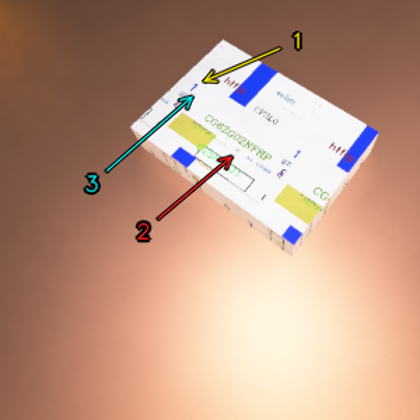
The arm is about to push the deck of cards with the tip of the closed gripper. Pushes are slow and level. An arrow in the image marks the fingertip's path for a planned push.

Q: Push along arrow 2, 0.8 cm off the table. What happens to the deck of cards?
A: It slides along with almost no turn.
